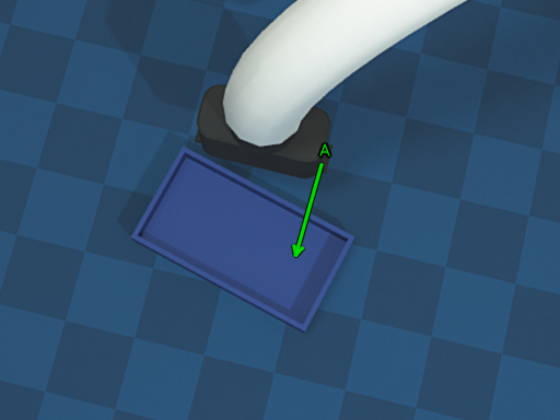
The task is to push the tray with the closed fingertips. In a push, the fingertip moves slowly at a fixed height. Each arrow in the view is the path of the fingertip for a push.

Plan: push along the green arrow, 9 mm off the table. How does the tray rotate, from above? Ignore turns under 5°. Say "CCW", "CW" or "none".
CW
